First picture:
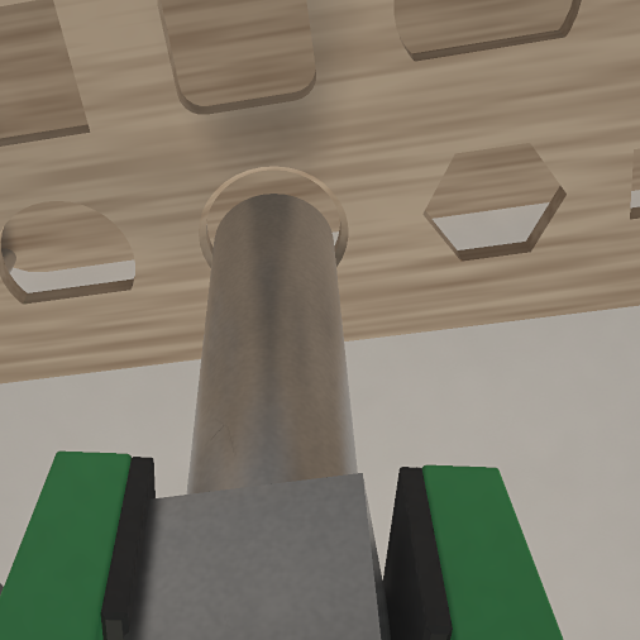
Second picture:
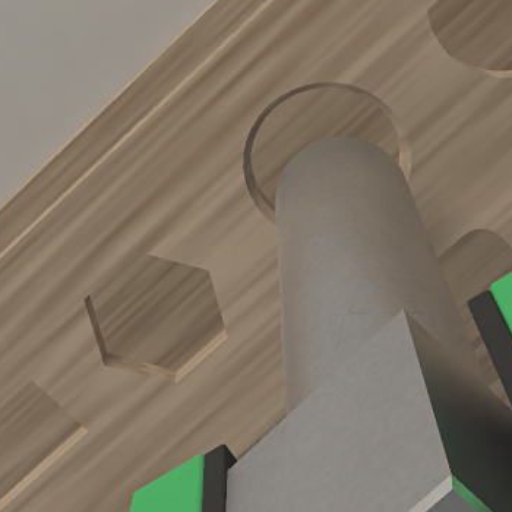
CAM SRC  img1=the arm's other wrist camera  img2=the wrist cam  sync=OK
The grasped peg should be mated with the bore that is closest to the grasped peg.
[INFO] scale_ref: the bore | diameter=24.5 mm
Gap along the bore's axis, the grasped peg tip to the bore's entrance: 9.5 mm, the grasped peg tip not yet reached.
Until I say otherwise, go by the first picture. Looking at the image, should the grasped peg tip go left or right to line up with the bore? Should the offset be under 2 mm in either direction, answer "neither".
neither
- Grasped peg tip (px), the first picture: (273, 247)
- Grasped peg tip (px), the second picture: (342, 200)
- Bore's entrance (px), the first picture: (273, 235)
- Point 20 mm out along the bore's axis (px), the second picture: (338, 213)
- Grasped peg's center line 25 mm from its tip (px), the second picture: (357, 272)
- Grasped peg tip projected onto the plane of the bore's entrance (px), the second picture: (336, 177)
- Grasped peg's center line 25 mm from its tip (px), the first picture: (273, 334)
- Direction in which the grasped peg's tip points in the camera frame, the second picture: [0.04, -0.18, 0.98]
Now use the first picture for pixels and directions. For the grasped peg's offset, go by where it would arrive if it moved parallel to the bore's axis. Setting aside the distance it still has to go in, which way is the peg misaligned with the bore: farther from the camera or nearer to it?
Nearer
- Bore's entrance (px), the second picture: (327, 163)
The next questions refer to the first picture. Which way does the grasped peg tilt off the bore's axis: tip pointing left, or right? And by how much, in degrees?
0.1 degrees left
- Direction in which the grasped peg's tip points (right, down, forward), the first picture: [0.04, -0.56, 0.83]
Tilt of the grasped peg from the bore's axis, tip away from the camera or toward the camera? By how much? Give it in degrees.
1.4 degrees toward
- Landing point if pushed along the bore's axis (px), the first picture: (273, 220)
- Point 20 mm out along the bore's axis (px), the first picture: (272, 294)
